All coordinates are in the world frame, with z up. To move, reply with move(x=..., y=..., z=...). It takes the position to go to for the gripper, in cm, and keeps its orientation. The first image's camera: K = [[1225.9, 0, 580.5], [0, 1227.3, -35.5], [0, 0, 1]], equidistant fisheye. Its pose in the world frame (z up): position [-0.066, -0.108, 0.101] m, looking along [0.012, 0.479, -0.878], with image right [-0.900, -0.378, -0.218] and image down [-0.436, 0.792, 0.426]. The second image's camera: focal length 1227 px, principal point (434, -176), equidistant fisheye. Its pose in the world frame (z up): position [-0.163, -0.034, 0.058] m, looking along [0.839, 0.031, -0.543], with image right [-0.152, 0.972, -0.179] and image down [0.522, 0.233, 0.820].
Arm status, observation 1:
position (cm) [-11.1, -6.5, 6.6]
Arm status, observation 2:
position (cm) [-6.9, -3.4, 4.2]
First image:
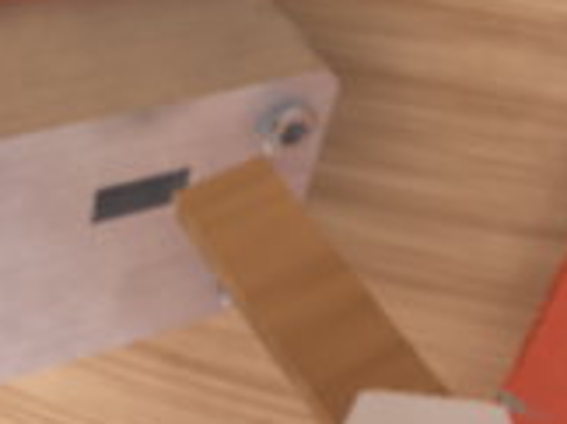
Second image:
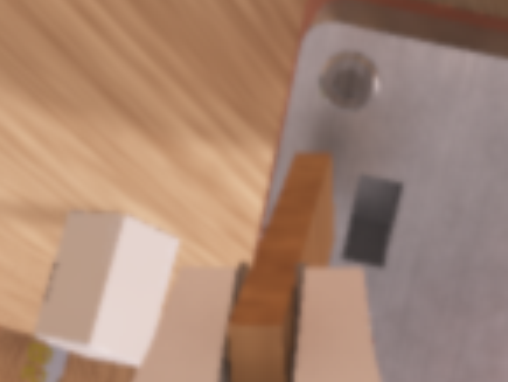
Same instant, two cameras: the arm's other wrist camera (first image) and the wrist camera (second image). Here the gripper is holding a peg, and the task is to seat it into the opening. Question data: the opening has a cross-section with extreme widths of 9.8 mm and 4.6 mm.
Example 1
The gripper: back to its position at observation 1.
move(x=-11.1, y=-6.5, z=6.6)
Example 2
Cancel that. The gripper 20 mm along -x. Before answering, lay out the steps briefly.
Now at [-6.9, -3.4, 4.2]
Move by [-2.0, 0.0, 0.0]
x: -6.9 - 2.0 = -8.9
y: -3.4 + 0.0 = -3.4
z: 4.2 + 0.0 = 4.2
Final answer: move(x=-8.9, y=-3.4, z=4.2)
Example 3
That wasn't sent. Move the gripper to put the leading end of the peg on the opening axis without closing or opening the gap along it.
move(x=-6.7, y=-2.8, z=4.5)
